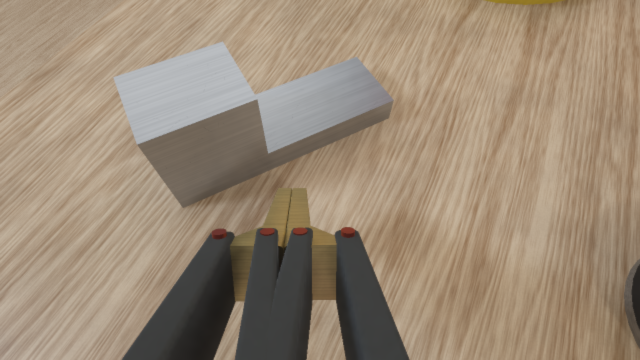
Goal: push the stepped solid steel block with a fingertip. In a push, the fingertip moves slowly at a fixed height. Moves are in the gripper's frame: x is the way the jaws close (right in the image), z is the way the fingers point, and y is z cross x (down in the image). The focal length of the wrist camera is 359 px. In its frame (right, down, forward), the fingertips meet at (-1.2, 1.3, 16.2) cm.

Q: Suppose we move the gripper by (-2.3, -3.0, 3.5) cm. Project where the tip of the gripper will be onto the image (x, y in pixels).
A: (250, 129)

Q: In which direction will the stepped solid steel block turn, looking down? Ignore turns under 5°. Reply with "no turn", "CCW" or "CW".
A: no turn
